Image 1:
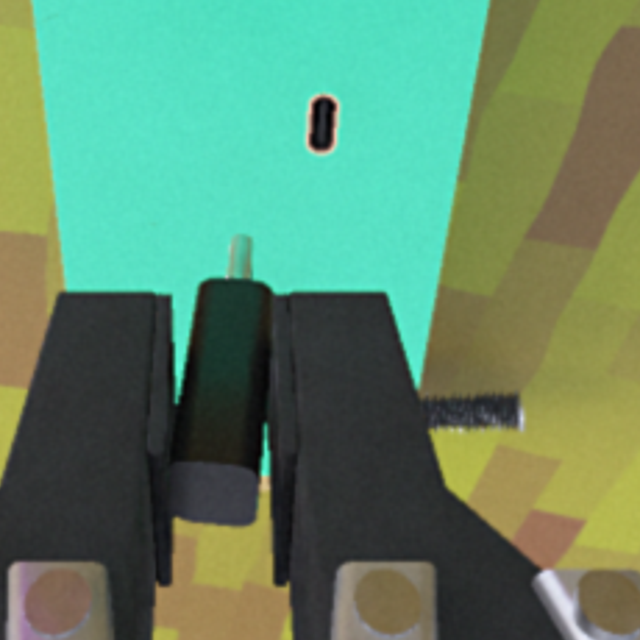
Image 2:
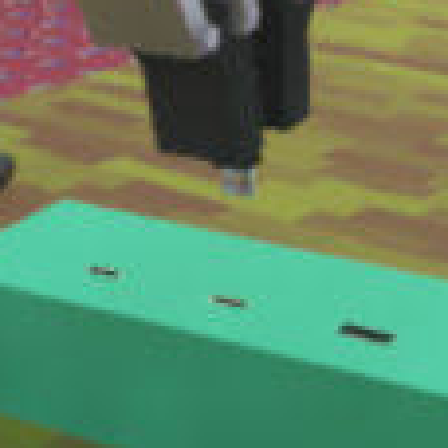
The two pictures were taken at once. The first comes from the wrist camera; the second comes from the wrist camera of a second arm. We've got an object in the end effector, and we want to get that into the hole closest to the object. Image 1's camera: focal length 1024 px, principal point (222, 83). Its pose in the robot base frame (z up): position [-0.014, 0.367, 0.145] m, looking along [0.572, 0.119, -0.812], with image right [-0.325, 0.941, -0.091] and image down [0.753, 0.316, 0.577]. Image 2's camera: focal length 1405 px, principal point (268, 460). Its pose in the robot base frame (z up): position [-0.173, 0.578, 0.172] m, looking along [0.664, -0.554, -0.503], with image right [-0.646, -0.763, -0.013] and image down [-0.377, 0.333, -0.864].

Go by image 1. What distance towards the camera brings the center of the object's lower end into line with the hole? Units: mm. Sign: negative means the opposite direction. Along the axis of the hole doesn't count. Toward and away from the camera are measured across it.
2
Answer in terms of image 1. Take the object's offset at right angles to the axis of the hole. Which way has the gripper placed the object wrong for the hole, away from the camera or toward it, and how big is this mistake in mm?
Away from the camera, 2 mm.
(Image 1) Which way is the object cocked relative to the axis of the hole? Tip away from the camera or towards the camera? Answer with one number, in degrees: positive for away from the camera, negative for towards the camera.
-3
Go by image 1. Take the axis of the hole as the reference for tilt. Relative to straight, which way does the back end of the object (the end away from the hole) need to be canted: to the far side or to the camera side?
Camera side
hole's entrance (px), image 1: (322, 124)
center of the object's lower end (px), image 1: (242, 258)
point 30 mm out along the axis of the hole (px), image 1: (319, 304)
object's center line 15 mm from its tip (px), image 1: (228, 373)
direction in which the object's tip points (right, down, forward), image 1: [0.11, -0.62, 0.77]
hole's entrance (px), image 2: (228, 301)
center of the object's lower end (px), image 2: (238, 195)
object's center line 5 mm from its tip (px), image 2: (237, 173)
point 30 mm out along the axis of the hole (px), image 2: (224, 174)
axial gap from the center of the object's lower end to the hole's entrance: 22 mm
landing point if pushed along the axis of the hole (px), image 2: (240, 287)
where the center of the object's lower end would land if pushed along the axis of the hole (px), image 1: (255, 132)
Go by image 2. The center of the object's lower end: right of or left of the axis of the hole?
right
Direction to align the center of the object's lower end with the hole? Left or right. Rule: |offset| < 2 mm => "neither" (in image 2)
left
